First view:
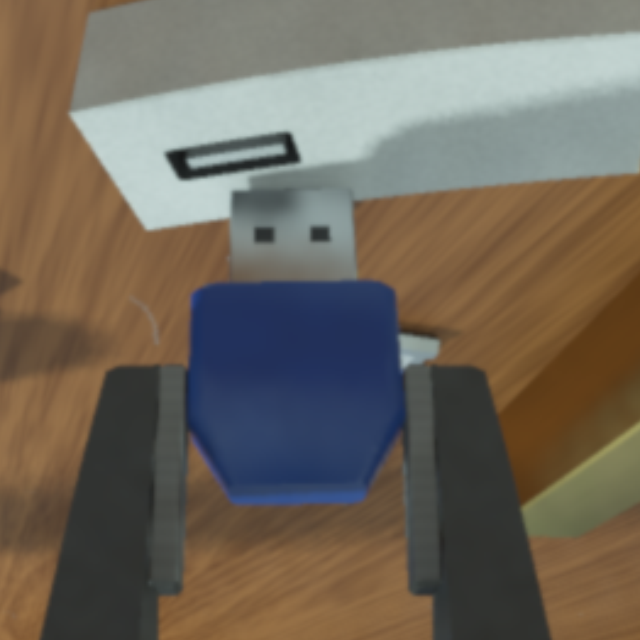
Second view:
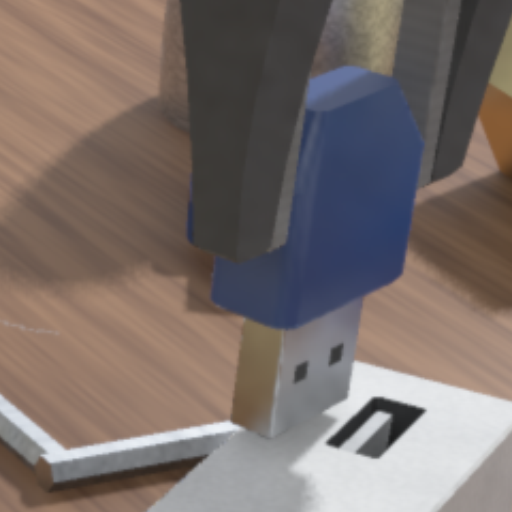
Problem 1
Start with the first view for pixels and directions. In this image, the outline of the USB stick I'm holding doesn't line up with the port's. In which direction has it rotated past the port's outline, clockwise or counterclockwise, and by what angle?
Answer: Clockwise, 13.1°.
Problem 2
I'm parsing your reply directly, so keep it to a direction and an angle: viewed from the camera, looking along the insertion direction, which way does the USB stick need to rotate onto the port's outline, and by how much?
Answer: counterclockwise 13.1°
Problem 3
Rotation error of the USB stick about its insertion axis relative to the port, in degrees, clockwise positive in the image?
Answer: +13.1
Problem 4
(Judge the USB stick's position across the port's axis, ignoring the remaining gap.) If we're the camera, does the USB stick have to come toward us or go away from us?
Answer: toward us
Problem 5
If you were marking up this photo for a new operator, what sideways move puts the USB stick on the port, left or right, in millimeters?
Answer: Left, 5.8 mm
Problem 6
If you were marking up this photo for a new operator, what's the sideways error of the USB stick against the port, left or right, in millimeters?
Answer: Right, 5.8 mm
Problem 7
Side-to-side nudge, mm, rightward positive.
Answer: -5.8 mm
